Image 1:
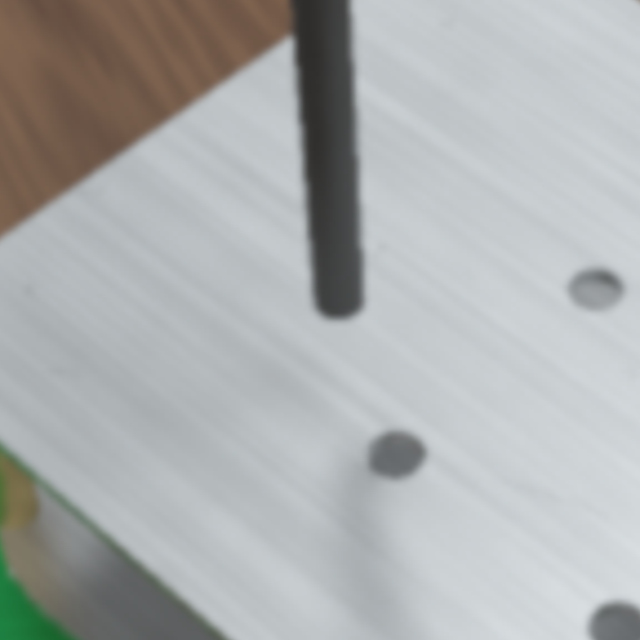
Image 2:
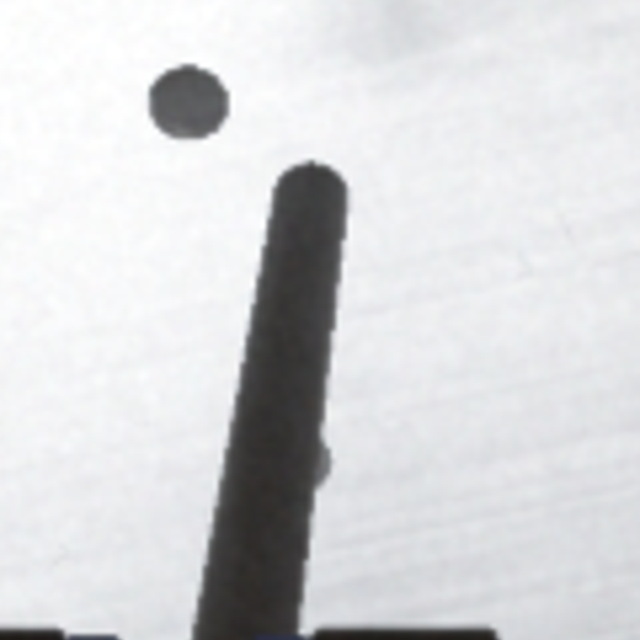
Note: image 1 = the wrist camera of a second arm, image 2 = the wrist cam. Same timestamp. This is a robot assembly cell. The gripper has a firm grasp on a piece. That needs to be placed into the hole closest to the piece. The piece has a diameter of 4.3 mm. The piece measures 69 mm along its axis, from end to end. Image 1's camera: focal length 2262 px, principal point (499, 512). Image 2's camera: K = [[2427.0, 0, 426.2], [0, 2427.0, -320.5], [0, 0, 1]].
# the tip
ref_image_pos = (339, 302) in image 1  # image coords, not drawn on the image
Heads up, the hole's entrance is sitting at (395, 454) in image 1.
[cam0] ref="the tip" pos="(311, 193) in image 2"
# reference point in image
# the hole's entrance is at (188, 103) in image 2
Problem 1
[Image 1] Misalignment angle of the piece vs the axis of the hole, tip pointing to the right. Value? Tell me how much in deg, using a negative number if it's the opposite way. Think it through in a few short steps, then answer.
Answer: Tip at (339, 302)
30 mm back along its center line: (322, 29)
If it were straight, that would be at (312, 25)
The difference has a component of 9.5 px to the right
At about 14.21 px/mm, that's 9.5 / 14.21 = 0.7 mm
Its back end leans asin(0.7 / 30) = 1° that way, so its tip points to the left
Answer: -1

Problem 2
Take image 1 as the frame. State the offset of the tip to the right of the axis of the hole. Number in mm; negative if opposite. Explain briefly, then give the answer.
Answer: Tip at (339, 302), hole at (395, 454)
Gap along the axis ≈ 11.7 mm
Pushed straight in, it lands at (347, 392)
Its miss has a component of 42.6 px to the left
Scale that way ≈ 11.81 px/mm
Offset = 42.6 / 11.81 = 3.6 mm
Answer: -3.6

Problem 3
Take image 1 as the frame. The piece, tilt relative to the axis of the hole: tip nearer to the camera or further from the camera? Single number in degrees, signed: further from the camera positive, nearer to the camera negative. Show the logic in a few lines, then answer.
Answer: If it were straight, the piece would be seen about 41° from end-on
It's seen about 40° from end-on
Its back end leans 41 - 40 = 1° nearer to the camera, so its tip points further from the camera
Answer: 1

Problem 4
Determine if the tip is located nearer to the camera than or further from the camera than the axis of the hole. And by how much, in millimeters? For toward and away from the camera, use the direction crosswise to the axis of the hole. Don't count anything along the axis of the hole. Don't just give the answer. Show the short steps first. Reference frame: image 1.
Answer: Image 1: tip at (339, 302), hole at (395, 454)
Image 2: tip at (311, 193), hole at (188, 103)
Let g be the gap along the axis, d the offset away from image 1's camera, and s the offset to the right in image 1
s ≈ -3.6 mm
In image 1 it looks 12.6 mm out along the axis: 0.6 g + 0.8 d + 0.01 s = 12.6
In image 2 it looks 7.7 mm across the axis (right is positive): 0.97 d - 0.25 s = 7.7
Solving: g = 11.7 mm, d = 7.0 mm
Answer: further, 7.0 mm
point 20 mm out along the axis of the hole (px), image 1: (384, 298)
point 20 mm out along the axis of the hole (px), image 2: (151, 266)
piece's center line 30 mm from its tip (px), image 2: (262, 518)
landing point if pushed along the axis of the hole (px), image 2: (320, 103)

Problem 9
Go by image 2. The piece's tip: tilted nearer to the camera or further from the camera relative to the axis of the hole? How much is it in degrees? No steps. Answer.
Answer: nearer, 1°
